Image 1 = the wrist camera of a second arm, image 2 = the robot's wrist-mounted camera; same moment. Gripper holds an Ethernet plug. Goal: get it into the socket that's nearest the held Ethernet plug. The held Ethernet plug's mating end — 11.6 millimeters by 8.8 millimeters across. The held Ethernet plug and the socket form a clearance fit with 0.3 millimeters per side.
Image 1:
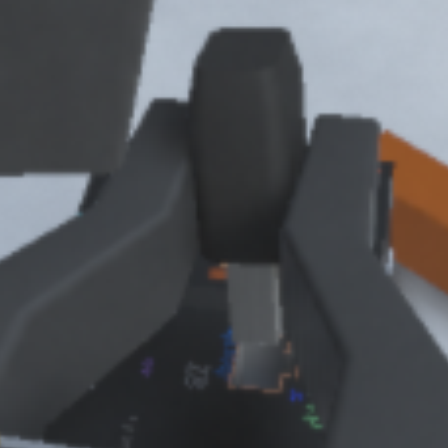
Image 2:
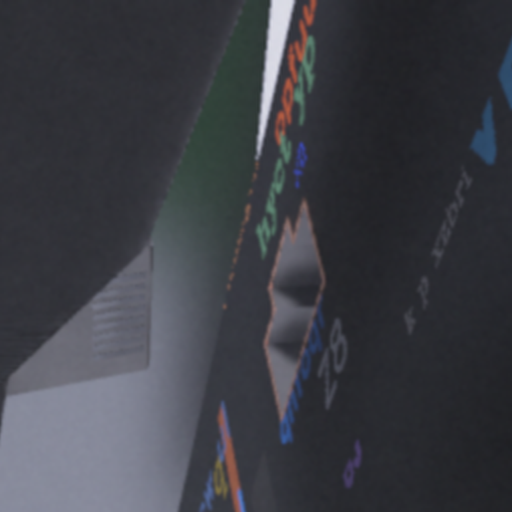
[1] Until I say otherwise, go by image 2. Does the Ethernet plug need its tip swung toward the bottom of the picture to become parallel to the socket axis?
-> Yes
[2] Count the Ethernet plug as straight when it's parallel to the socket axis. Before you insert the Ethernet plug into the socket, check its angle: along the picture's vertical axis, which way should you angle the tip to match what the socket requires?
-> Down
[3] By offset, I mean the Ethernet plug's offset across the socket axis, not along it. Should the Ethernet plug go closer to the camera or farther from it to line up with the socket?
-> Farther
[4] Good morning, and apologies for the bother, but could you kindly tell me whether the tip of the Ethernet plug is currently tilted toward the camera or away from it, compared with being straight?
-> Toward
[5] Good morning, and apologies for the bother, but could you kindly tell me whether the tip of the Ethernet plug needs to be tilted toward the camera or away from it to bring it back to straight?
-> Away
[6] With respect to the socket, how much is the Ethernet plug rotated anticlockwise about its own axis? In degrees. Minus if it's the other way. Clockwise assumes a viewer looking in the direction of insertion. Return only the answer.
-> -4
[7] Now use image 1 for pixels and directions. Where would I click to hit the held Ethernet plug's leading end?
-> [263, 323]
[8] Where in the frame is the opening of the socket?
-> [259, 361]
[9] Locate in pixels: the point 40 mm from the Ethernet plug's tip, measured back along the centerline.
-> [244, 78]
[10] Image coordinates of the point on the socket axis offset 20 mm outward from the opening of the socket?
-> [258, 259]
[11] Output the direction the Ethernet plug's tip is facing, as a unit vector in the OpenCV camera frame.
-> [0.15, 0.84, 0.52]
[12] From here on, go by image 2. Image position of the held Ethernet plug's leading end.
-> [143, 273]
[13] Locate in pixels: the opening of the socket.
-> [292, 314]
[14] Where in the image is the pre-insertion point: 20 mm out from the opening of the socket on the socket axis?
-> [5, 331]
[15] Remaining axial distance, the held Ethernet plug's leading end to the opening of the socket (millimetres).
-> 10.7 mm
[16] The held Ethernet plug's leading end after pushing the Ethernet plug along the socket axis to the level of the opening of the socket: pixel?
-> [301, 264]
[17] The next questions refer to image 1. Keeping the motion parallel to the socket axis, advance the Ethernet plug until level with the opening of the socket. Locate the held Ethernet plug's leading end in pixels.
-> [263, 376]
